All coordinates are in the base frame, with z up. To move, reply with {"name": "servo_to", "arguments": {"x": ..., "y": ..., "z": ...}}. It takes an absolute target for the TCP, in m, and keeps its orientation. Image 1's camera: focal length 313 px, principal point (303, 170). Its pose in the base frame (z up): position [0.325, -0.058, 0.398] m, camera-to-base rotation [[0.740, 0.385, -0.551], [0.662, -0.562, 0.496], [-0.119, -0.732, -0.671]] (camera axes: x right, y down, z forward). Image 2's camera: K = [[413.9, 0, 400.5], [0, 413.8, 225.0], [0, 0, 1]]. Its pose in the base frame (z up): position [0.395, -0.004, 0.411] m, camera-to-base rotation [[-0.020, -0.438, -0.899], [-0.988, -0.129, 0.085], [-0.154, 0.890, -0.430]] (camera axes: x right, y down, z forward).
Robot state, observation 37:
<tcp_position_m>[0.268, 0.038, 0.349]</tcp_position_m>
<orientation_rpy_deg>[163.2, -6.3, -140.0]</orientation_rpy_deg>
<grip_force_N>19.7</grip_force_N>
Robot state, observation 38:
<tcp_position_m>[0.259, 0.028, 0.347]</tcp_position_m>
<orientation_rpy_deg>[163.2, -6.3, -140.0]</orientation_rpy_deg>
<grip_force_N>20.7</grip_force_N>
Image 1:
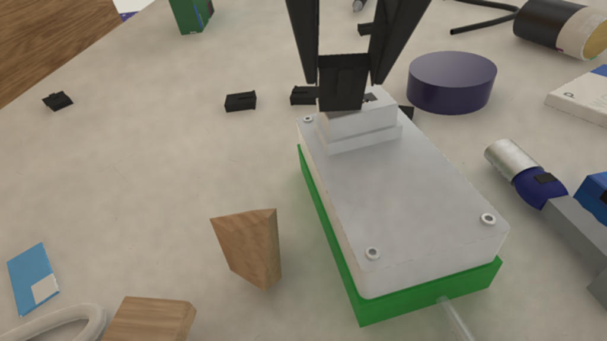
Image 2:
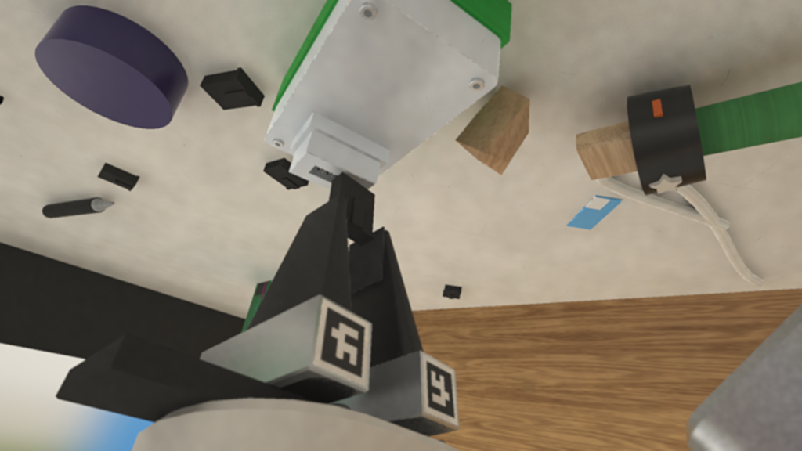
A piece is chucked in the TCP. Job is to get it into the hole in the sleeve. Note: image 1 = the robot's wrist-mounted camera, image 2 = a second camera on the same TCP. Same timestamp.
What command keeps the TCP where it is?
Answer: {"name": "servo_to", "arguments": {"x": 0.259, "y": 0.028, "z": 0.347}}

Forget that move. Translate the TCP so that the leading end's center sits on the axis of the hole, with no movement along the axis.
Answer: {"name": "servo_to", "arguments": {"x": 0.261, "y": 0.037, "z": 0.347}}

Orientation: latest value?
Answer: [163.2, -6.3, -140.0]
